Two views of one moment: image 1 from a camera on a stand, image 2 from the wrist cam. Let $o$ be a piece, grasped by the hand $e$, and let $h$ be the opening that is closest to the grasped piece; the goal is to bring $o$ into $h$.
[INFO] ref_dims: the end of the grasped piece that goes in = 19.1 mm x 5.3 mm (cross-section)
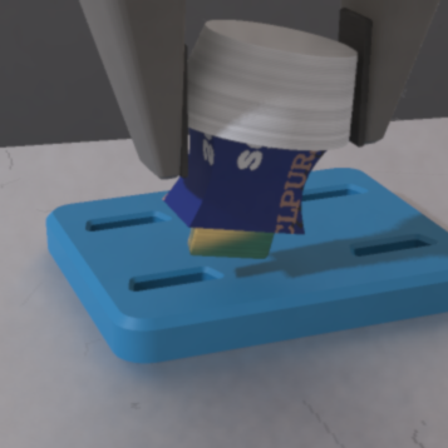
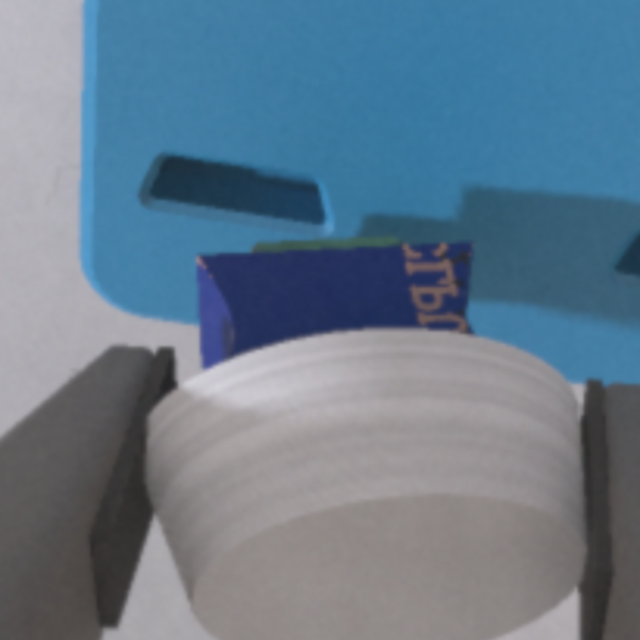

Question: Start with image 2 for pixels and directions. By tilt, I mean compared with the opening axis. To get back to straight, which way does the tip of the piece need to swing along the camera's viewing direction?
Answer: Away from the camera
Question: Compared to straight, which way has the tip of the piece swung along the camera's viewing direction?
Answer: Toward the camera
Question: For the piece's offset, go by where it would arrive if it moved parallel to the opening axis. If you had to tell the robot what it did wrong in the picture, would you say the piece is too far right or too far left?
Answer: I'd say it's too far right.
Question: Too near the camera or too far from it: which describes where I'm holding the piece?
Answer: Too far from it.
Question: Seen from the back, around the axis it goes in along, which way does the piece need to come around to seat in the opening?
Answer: Clockwise
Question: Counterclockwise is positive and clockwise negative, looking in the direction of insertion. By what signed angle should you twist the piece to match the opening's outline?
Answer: -5°
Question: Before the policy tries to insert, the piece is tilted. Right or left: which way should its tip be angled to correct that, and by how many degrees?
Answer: Right, 14 degrees
